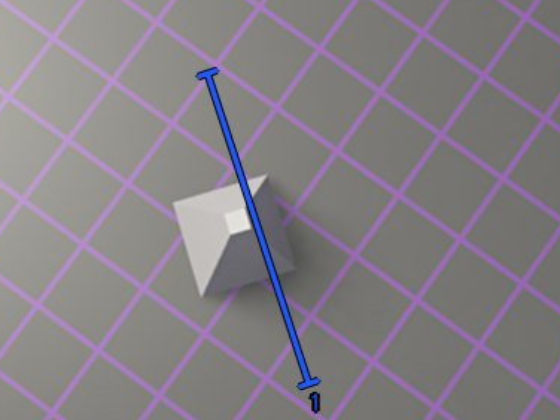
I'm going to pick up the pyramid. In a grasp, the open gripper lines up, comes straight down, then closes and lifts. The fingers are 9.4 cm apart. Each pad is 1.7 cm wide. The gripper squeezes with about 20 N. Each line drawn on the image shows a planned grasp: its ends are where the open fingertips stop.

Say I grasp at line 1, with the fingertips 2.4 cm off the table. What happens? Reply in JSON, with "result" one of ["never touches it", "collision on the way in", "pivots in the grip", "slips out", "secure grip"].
{"result": "secure grip"}
